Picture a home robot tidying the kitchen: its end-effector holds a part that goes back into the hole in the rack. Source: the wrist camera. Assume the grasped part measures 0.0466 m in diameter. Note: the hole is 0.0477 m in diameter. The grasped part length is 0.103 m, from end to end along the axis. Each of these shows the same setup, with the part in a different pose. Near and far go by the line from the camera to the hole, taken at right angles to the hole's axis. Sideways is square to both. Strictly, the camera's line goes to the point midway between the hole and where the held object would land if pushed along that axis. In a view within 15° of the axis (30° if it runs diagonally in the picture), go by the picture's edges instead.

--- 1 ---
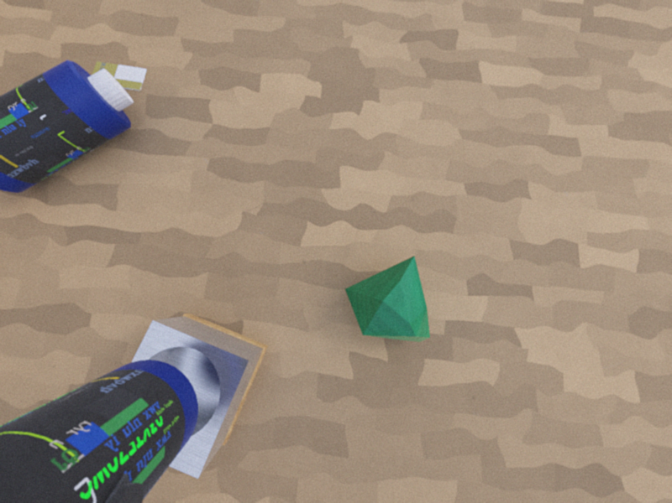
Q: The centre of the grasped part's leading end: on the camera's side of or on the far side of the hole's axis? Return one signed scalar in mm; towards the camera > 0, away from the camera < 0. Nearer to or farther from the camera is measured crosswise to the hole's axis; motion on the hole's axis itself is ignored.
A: 0

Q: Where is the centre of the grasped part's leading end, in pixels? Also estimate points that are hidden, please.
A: (148, 410)

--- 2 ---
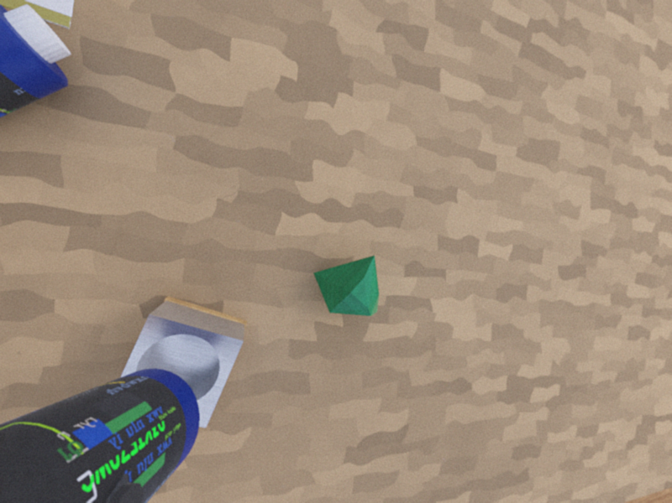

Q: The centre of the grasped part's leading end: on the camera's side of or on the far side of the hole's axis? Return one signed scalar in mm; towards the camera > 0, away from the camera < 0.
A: 3

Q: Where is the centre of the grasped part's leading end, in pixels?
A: (149, 421)

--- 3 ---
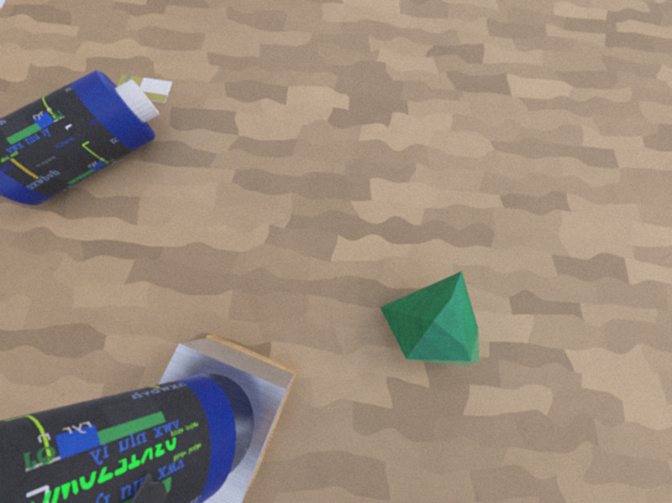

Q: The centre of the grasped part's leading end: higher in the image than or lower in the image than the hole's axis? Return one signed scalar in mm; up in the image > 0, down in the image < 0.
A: 2

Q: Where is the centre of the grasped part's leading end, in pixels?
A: (199, 432)

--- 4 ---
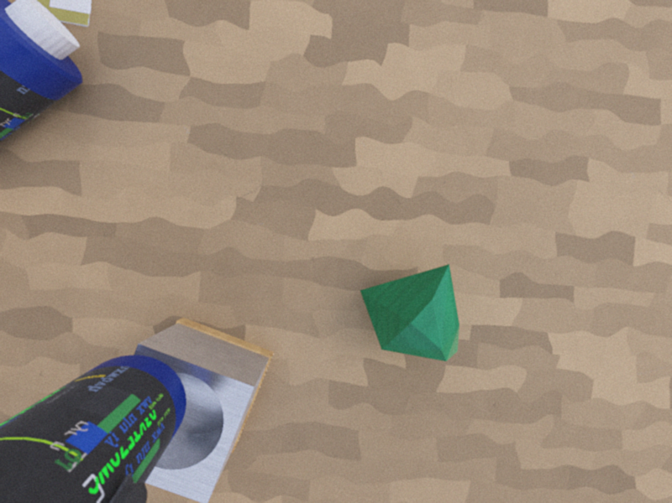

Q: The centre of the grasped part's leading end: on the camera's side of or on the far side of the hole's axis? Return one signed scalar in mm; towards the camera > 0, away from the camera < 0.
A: -2

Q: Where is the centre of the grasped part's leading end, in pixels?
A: (132, 404)

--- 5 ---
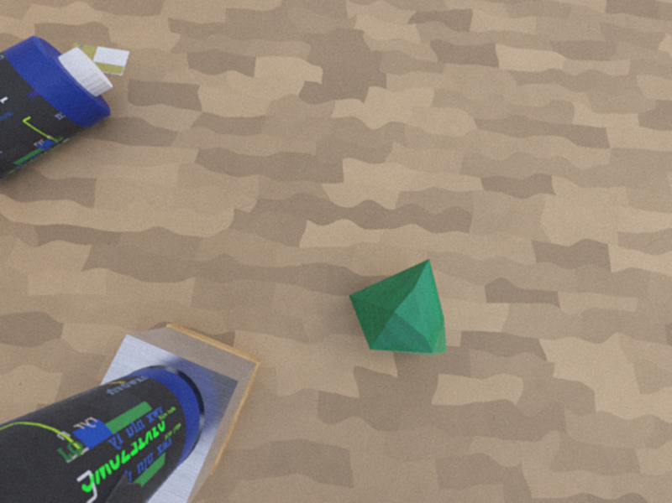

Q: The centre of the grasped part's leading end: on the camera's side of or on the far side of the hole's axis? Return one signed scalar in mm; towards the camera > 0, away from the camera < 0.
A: 0

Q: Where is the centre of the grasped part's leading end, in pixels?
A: (149, 421)

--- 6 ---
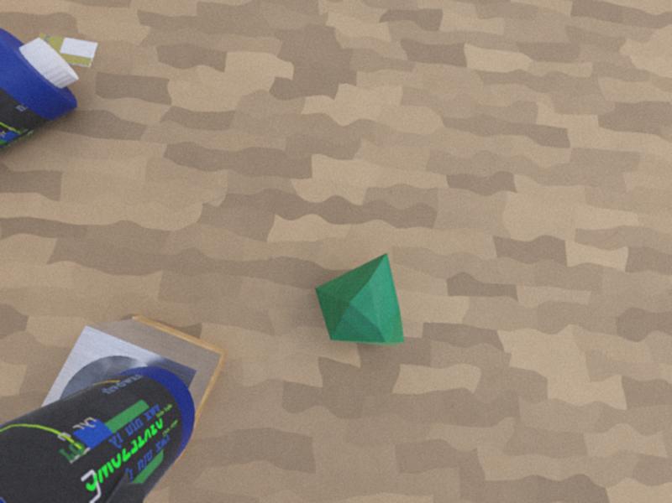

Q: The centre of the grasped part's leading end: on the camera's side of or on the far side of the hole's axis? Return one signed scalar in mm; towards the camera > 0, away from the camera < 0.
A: 14

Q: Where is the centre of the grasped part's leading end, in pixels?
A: (143, 418)

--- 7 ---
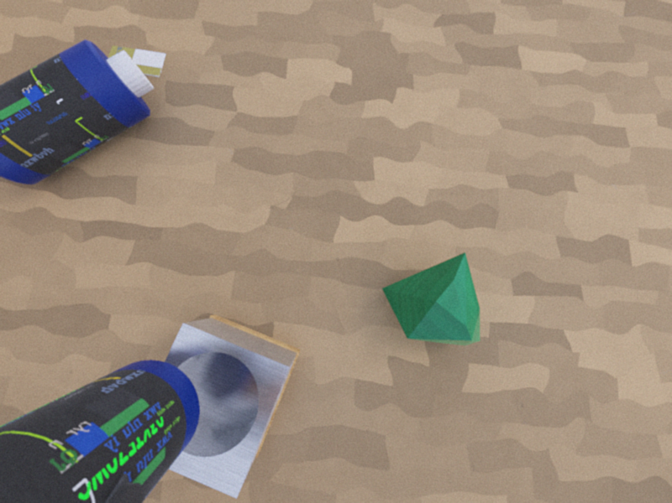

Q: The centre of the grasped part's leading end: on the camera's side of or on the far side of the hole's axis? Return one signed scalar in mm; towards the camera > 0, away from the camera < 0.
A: -19

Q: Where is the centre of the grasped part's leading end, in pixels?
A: (150, 410)

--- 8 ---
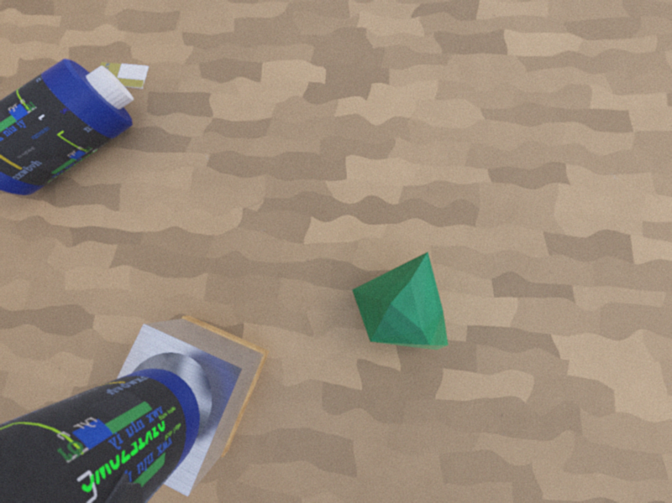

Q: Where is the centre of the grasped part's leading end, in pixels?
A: (149, 421)
